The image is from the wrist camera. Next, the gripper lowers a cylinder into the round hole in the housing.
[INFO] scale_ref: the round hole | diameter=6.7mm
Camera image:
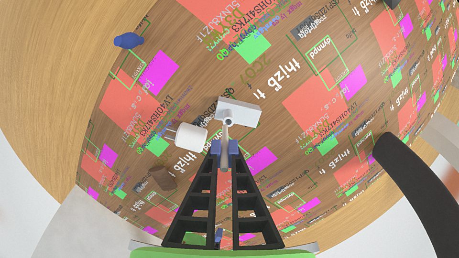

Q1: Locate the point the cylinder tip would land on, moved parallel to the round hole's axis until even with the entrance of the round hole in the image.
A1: (225, 121)
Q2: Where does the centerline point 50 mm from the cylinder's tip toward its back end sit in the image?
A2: (224, 159)
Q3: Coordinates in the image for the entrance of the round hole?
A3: (228, 122)
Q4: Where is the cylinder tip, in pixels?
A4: (225, 126)
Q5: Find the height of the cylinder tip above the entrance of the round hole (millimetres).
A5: 11.9 mm
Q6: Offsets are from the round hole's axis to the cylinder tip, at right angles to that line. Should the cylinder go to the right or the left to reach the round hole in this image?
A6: The right
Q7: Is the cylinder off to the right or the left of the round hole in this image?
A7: The left
